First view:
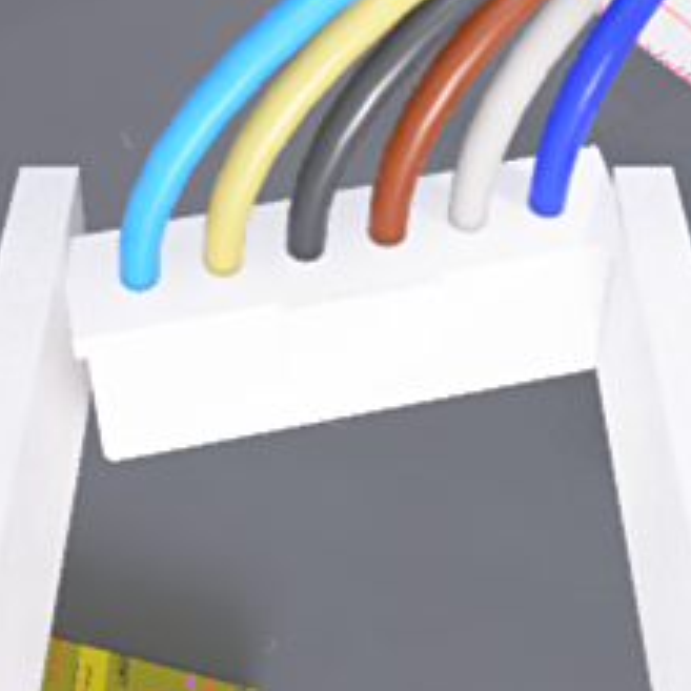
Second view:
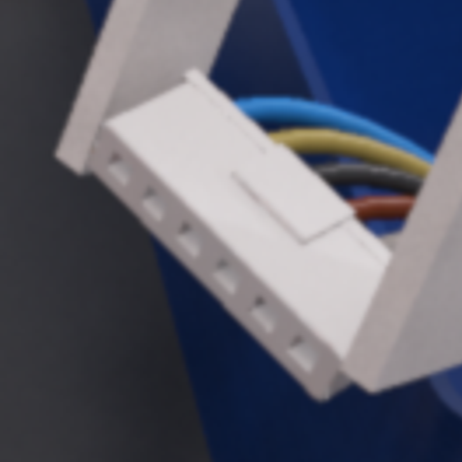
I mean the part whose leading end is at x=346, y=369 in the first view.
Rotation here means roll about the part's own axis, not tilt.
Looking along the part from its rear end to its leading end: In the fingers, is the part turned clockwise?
No
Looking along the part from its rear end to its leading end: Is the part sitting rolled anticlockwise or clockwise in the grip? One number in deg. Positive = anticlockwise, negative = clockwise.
+12.7
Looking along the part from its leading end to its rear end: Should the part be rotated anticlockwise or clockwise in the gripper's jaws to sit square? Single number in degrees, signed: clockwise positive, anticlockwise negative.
-12.7
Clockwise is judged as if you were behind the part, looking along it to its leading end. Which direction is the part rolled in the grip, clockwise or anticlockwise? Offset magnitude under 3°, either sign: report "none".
Anticlockwise
